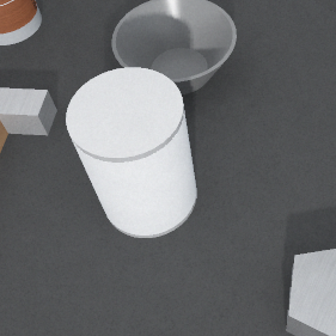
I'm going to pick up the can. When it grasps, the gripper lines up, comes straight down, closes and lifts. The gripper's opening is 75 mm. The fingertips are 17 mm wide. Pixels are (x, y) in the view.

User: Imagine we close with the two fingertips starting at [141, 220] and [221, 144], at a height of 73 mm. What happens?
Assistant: The fingers miss it, and close on air.
